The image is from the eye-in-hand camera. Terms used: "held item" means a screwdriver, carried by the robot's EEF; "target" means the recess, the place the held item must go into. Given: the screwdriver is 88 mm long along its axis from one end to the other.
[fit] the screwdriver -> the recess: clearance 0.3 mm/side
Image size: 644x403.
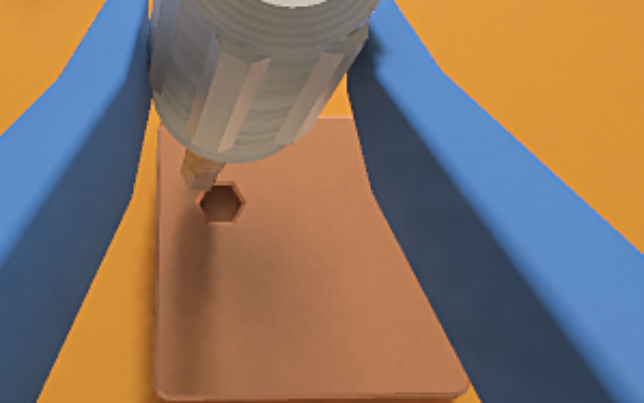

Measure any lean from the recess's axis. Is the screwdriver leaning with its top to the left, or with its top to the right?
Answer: Top to the right
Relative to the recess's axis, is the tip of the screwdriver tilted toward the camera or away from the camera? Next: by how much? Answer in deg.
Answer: Away, 1.1 degrees
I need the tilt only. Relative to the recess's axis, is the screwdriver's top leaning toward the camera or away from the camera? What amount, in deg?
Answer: Toward, 1.1 degrees
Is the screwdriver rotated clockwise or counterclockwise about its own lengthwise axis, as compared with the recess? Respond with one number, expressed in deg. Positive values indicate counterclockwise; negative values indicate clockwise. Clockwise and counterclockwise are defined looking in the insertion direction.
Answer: 0.0
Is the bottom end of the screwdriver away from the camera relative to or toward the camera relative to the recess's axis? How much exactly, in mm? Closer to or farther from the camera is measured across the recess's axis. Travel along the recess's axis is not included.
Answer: Away, 4 mm
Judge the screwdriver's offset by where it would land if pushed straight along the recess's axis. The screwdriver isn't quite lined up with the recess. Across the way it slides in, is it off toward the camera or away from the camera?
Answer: away
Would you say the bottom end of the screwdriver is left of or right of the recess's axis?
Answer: Left
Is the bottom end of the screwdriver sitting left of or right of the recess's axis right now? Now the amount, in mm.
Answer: Left, 4 mm
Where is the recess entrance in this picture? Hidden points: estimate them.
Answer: [220, 202]
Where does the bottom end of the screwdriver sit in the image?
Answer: [199, 173]
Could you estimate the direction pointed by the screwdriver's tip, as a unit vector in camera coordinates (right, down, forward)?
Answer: [-0.12, 0.38, 0.92]
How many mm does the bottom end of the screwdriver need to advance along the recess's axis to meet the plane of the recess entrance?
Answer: Unclear when looking along the axis: probably 0 to 10 mm. A side view would help.
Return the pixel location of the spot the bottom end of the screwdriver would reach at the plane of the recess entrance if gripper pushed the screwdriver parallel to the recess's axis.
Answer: [199, 180]
